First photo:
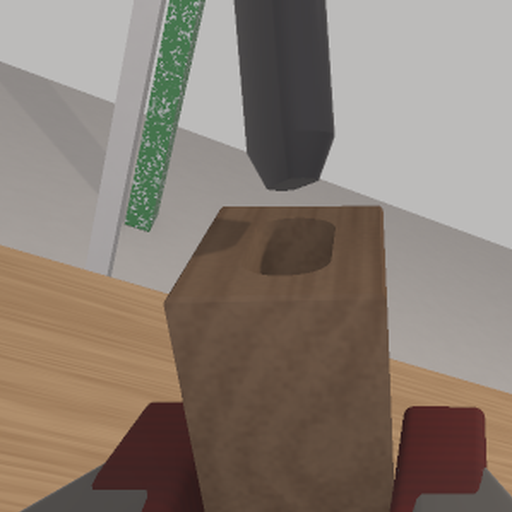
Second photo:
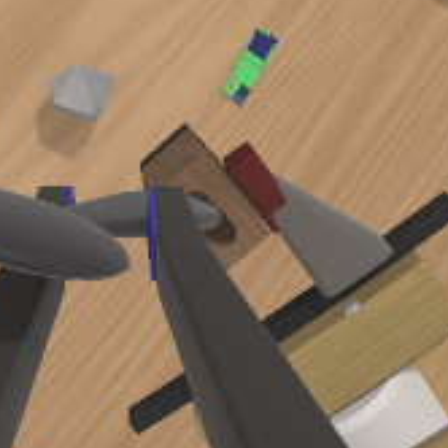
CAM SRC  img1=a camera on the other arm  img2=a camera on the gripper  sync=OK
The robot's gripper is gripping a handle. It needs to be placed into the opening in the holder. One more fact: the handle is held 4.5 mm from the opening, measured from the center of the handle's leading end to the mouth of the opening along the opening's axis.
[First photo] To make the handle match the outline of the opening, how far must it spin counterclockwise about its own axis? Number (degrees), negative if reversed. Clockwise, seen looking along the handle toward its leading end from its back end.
-27
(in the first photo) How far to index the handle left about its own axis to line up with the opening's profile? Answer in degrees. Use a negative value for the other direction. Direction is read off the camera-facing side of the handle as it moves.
27
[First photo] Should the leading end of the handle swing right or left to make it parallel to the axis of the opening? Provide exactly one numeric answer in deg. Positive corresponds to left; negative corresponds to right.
-1
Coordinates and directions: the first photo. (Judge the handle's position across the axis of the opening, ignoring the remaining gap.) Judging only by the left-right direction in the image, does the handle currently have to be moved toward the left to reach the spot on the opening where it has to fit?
Yes
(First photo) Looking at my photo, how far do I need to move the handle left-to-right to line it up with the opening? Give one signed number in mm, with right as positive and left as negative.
-0.7 mm
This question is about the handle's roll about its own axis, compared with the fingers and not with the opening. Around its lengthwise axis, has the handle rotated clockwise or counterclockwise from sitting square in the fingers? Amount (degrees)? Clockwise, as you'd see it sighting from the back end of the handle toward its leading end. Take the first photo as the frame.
clockwise, 22°
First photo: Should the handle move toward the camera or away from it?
toward
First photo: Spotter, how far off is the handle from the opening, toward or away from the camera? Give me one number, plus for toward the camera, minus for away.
-6.2 mm
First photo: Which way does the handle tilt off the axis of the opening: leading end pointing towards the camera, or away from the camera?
towards
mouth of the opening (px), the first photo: (291, 243)
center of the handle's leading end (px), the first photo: (291, 184)
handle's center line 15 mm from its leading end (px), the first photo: (280, 34)
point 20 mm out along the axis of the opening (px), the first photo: (269, 25)
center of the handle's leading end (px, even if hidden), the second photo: (194, 208)
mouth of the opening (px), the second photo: (208, 219)
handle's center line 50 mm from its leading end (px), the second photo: (152, 213)
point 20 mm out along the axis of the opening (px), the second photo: (217, 244)
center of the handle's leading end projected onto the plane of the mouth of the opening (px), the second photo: (193, 203)
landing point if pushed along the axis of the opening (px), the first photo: (296, 226)
